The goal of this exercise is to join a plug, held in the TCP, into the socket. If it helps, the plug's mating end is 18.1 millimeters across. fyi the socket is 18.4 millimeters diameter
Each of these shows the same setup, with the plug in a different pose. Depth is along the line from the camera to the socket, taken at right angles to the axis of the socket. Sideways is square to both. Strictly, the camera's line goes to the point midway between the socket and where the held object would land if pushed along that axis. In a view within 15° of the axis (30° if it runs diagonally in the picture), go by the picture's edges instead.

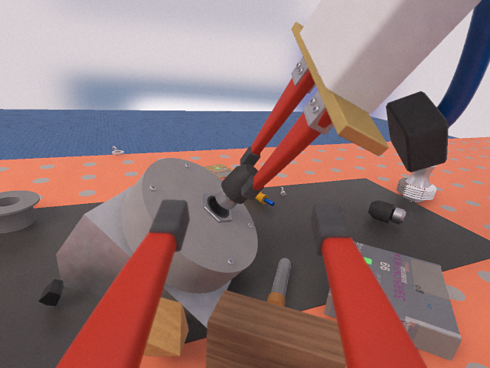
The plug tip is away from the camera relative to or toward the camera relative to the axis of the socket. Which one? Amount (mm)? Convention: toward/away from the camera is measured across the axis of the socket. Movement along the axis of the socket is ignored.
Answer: 0 mm
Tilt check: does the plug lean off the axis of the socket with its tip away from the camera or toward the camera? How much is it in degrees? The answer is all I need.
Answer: 0.2° away
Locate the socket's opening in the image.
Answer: x=218, y=206
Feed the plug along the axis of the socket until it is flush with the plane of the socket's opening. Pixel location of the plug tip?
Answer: x=218, y=206
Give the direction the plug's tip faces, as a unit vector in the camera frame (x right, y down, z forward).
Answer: [-0.64, 0.63, 0.44]

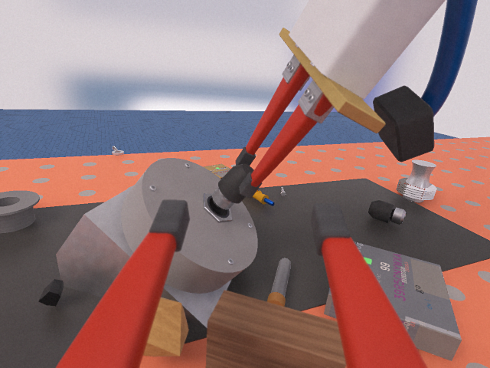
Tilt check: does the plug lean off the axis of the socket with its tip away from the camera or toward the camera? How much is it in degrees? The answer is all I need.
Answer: 0.7° toward
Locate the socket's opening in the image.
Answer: x=218, y=206
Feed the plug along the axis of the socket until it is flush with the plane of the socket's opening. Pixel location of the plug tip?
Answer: x=217, y=204
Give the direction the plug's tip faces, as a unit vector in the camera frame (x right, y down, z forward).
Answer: [-0.64, 0.64, 0.42]

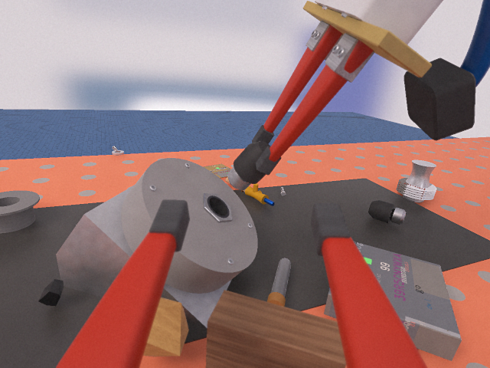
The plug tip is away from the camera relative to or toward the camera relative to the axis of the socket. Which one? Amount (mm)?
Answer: 3 mm toward
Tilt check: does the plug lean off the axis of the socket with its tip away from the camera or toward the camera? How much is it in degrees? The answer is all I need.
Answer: 7.3° away
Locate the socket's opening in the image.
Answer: x=218, y=206
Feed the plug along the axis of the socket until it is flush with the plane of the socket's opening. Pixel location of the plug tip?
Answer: x=213, y=204
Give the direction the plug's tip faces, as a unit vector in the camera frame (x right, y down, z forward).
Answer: [-0.59, 0.59, 0.55]

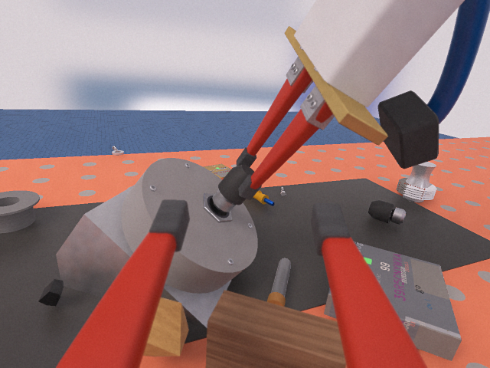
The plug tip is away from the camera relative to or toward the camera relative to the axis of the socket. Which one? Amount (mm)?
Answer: 2 mm toward
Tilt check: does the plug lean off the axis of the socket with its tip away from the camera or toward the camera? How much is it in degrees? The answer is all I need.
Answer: 3.3° toward
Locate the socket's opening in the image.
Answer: x=218, y=206
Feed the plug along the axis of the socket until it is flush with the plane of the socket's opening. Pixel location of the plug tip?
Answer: x=217, y=208
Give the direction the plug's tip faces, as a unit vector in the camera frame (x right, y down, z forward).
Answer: [-0.62, 0.69, 0.38]

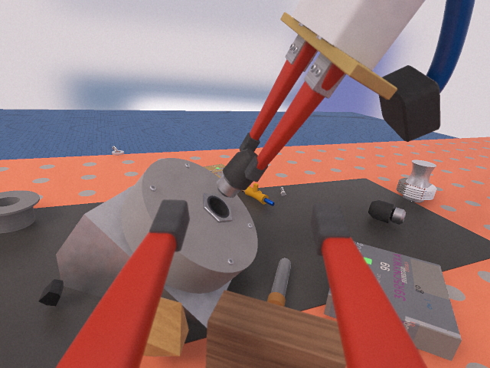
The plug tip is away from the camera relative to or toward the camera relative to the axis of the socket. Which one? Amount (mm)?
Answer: 0 mm
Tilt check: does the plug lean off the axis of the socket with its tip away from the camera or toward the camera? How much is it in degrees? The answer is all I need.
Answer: 5.2° toward
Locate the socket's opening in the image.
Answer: x=218, y=206
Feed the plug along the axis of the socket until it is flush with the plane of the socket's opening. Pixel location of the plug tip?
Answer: x=213, y=202
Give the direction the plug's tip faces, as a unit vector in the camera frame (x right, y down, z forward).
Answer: [-0.63, 0.69, 0.35]

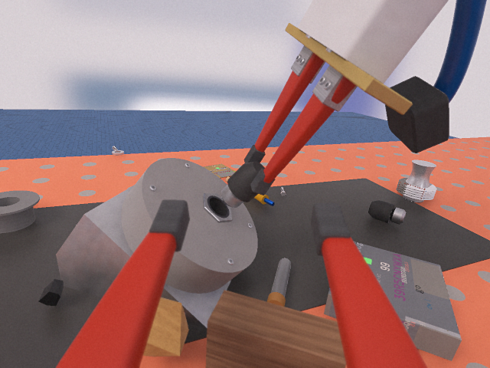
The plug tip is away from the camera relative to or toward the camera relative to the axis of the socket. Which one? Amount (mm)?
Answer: 2 mm toward
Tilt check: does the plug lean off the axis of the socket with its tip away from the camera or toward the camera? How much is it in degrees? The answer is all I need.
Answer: 2.2° away
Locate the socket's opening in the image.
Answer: x=218, y=206
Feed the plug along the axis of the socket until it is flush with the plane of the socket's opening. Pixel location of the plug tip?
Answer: x=218, y=209
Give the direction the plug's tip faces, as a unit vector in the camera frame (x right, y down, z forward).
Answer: [-0.65, 0.60, 0.47]

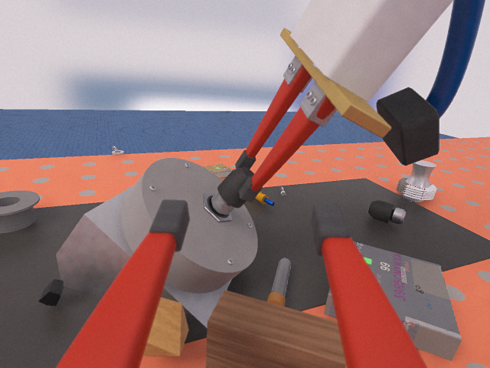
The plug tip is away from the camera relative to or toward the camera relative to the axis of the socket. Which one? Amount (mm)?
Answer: 6 mm toward
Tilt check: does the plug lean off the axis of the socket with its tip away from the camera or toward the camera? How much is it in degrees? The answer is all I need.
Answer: 3.4° toward
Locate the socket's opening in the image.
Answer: x=218, y=206
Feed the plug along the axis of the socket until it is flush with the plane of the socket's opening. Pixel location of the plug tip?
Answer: x=216, y=210
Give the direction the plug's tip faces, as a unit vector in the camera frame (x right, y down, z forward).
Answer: [-0.64, 0.67, 0.38]

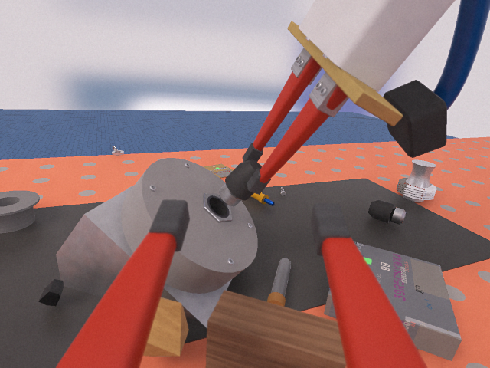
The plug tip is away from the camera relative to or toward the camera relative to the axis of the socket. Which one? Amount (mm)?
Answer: 0 mm
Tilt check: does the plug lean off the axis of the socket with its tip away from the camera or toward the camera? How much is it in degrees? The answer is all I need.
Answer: 0.0°
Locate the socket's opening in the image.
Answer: x=218, y=206
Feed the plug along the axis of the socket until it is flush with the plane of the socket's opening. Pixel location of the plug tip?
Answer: x=218, y=206
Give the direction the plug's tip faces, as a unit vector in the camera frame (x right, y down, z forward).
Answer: [-0.65, 0.63, 0.43]
